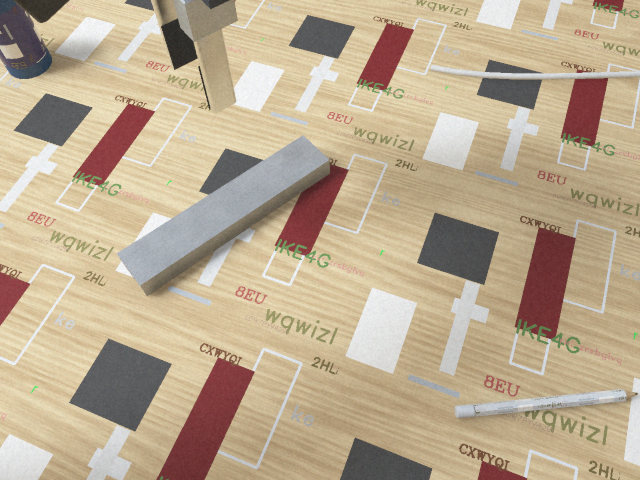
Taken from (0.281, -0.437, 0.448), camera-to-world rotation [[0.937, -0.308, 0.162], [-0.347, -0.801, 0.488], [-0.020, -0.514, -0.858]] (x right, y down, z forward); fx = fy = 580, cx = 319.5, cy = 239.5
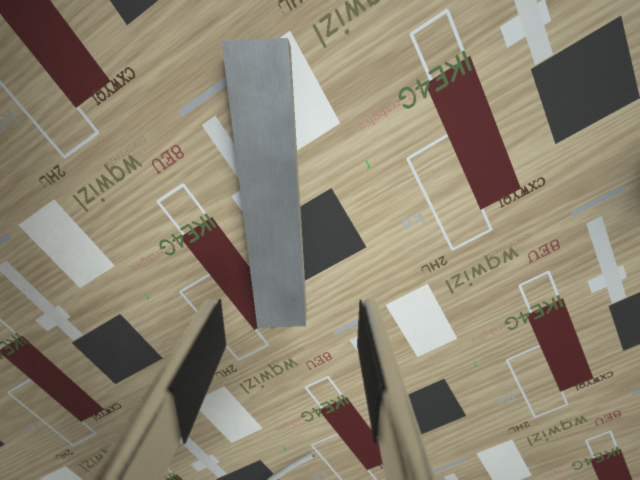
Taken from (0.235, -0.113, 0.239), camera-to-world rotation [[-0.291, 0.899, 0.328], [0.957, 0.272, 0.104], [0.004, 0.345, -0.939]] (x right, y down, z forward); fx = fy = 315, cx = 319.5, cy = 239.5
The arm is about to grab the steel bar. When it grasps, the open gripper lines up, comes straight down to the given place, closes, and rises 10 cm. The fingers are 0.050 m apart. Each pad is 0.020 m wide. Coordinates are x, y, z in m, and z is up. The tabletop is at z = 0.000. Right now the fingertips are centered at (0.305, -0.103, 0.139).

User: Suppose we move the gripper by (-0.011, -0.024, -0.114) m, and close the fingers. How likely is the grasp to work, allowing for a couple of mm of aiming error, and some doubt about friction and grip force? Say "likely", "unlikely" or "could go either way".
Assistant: unlikely

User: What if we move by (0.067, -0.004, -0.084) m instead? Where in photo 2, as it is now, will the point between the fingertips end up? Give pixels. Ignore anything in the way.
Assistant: (270, 328)

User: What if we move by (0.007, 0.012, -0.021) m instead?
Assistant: (317, 313)

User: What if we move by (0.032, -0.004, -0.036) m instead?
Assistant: (272, 330)

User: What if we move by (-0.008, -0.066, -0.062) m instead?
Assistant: (183, 211)
